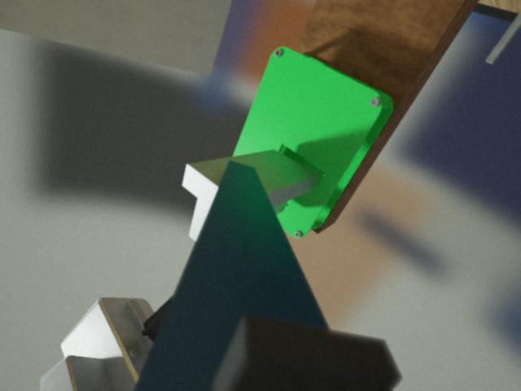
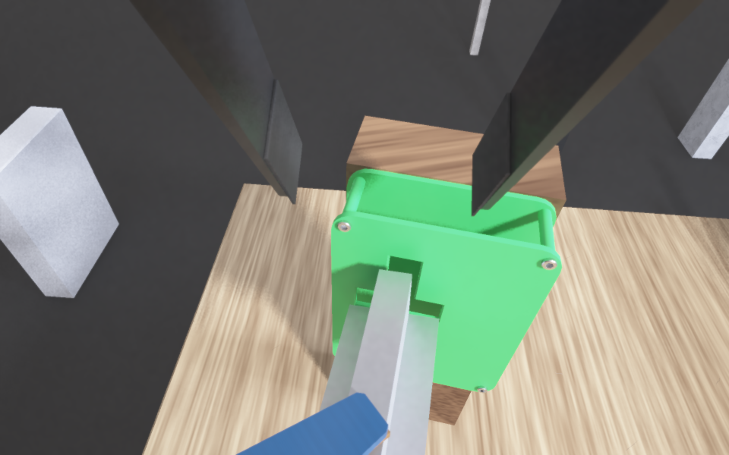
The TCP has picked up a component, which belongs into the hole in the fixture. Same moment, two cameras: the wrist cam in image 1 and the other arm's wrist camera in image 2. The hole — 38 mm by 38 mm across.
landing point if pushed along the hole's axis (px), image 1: (291, 183)
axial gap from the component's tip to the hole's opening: 8.8 mm
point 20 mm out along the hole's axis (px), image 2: (392, 328)
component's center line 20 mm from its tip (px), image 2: (385, 344)
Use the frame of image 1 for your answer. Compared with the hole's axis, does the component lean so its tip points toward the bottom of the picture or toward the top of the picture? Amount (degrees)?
1.2° up
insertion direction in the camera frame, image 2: [0.21, -0.70, 0.68]
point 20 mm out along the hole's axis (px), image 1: (276, 184)
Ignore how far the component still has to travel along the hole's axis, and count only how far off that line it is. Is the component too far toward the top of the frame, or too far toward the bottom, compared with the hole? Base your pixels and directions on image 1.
Too far toward the bottom
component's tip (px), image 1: (285, 185)
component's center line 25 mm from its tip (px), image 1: (264, 192)
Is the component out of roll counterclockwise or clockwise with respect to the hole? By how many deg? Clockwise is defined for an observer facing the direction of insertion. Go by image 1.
3.9° counterclockwise
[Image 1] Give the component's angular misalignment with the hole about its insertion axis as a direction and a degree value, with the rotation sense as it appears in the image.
anticlockwise 3.9 deg
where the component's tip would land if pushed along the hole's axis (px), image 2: (397, 285)
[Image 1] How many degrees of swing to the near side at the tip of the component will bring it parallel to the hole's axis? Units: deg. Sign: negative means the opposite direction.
-1.7
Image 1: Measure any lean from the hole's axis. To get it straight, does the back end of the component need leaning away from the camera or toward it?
Toward the camera
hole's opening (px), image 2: (400, 288)
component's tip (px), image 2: (394, 302)
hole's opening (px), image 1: (291, 180)
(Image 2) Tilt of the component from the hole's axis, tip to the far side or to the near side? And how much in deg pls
2.1° to the far side
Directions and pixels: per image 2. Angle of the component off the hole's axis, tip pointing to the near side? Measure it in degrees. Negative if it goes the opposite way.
-2.1
